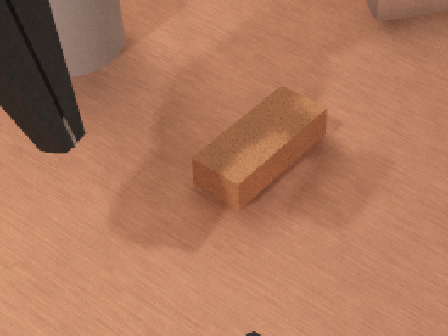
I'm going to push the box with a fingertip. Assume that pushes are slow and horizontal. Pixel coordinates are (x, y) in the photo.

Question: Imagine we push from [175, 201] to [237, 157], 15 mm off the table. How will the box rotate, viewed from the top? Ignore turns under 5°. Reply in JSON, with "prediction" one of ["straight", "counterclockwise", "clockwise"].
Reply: {"prediction": "straight"}
